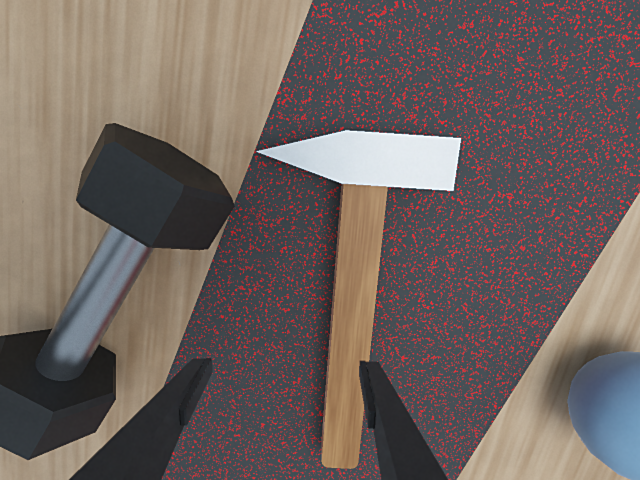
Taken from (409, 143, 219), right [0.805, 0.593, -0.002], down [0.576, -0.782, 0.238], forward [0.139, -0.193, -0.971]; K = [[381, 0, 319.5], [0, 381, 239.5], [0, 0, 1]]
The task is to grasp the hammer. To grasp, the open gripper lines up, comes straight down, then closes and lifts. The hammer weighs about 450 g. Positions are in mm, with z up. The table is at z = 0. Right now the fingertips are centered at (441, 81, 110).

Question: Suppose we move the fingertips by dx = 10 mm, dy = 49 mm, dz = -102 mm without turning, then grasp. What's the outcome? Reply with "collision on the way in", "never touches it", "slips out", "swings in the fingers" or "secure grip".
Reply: secure grip

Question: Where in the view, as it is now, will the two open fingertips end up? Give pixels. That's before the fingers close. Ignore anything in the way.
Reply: (324, 210) and (408, 212)

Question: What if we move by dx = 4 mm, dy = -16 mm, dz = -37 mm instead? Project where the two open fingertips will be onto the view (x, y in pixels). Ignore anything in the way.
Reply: (223, 348) and (333, 350)

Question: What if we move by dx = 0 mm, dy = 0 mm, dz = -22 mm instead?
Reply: (228, 332) and (353, 334)

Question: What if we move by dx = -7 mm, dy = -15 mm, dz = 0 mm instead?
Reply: (171, 385) and (315, 388)

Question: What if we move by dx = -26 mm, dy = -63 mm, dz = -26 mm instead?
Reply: (94, 406) and (209, 408)

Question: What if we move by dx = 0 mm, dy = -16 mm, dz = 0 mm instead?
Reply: (186, 399) and (329, 401)

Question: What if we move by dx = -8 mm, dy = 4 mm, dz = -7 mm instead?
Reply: (204, 331) and (345, 334)

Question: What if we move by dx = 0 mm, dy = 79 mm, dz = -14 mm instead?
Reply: (360, 159) and (508, 162)

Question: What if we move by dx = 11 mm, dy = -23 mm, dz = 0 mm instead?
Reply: (204, 431) and (344, 433)
